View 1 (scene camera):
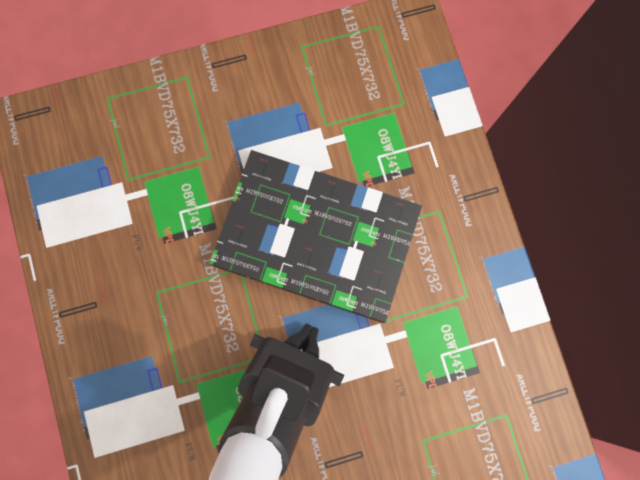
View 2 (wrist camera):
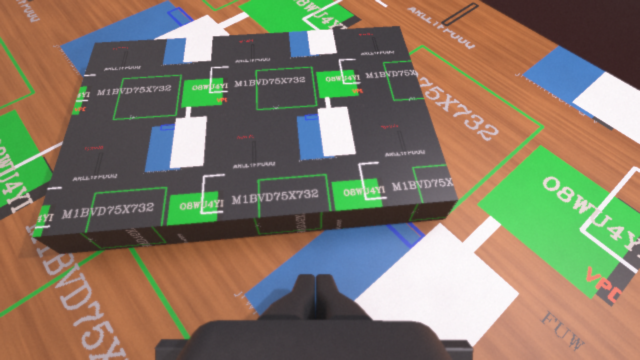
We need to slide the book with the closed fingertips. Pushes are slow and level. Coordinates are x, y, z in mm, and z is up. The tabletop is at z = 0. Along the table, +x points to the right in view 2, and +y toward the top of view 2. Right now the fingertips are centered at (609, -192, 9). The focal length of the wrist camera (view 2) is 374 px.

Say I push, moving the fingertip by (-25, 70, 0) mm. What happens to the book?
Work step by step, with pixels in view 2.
The push goes from (315, 298) to (268, 164).
In view 2, it goes mostly up.
The center of mass is at (254, 123).
The push's line passes through the center of mass.
Pushing up, through the center of mass, slides it with almost no turn.
Answer: It slides along with almost no turn.
